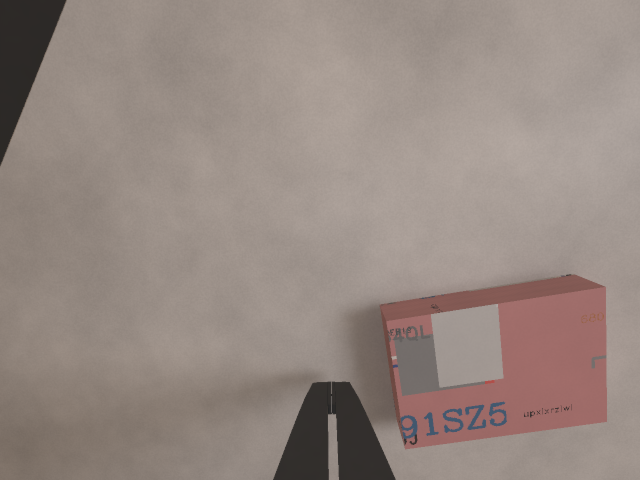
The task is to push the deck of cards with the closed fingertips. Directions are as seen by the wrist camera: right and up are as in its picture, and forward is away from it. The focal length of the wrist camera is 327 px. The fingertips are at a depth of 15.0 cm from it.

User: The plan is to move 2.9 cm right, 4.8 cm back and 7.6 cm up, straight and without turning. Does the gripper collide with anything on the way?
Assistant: No
